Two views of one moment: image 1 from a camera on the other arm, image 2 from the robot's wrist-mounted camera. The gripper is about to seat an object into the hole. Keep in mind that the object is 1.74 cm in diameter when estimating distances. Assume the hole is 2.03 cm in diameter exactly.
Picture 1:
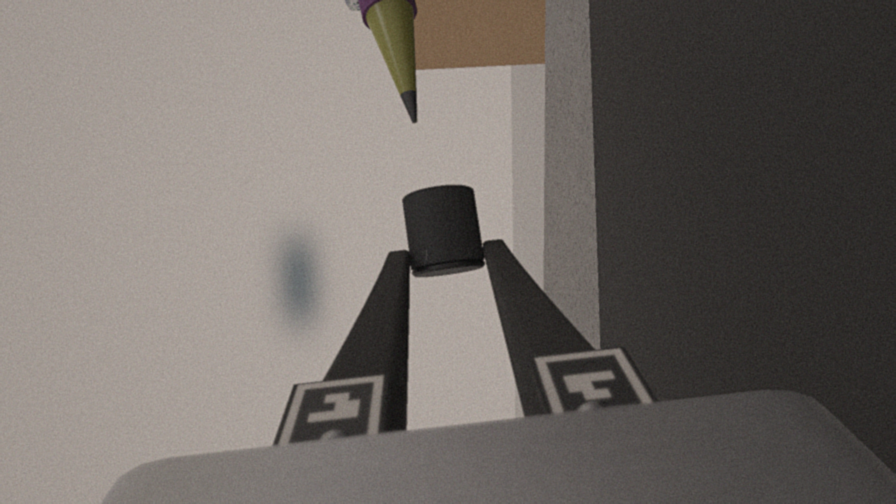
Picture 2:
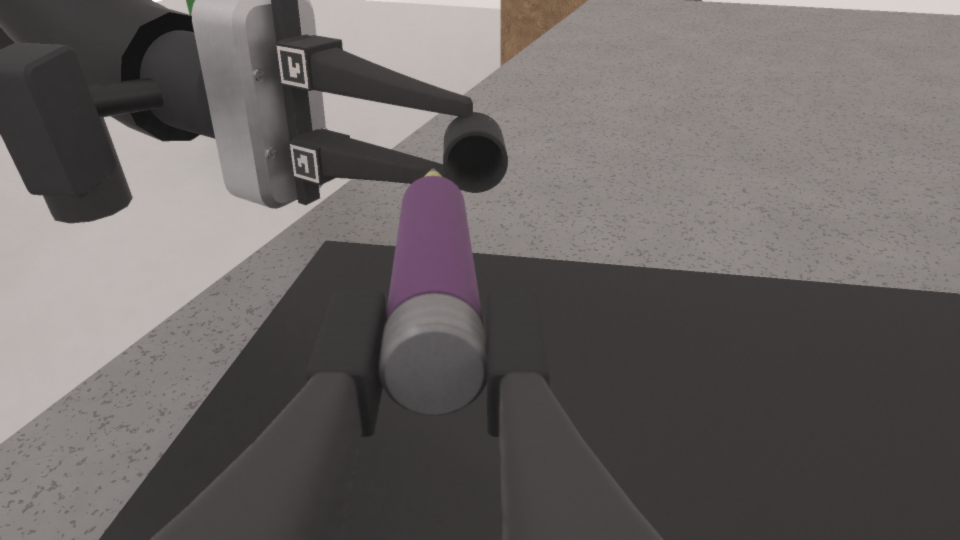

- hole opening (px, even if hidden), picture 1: [437, 194]
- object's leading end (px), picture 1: [414, 122]
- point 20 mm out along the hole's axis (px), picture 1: [429, 135]
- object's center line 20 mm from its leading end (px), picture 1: [400, 61]
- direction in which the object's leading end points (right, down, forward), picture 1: [0.22, 0.96, -0.15]
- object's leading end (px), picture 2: [433, 171]
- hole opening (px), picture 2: [475, 162]
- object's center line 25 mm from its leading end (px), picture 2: [433, 194]
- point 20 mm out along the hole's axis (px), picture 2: [477, 183]
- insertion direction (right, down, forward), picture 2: [-0.04, -0.49, 0.87]
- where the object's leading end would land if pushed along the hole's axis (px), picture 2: [434, 152]
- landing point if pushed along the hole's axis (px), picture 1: [423, 184]
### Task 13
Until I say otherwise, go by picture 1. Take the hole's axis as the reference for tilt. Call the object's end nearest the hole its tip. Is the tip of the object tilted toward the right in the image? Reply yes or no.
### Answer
yes
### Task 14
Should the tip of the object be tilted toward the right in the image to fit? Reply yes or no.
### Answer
no
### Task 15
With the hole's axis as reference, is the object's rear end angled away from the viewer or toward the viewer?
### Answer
away
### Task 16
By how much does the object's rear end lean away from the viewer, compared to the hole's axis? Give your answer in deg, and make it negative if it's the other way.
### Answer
+2
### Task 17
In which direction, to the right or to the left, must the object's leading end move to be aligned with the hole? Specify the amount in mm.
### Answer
3.9 mm right
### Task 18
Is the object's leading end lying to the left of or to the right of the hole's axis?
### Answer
left
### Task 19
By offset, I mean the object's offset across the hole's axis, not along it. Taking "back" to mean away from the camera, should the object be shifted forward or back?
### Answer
back
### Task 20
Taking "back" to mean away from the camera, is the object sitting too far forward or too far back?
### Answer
too far forward
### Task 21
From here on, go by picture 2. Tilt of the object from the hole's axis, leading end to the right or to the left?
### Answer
left
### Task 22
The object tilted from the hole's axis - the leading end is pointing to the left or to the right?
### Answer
left
